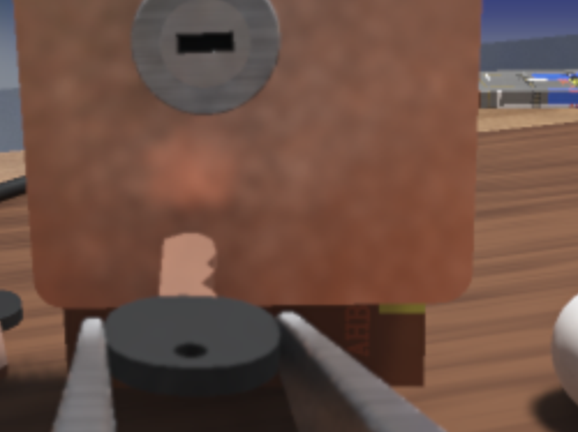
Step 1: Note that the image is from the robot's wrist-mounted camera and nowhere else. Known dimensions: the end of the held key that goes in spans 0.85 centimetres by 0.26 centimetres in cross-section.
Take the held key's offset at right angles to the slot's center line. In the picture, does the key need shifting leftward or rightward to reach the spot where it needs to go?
It needs shifting rightward.

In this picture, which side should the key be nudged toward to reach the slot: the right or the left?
It should be nudged toward the right.

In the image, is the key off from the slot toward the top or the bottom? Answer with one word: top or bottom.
bottom

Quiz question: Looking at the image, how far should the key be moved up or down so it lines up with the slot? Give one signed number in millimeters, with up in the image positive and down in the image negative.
+30.8 mm
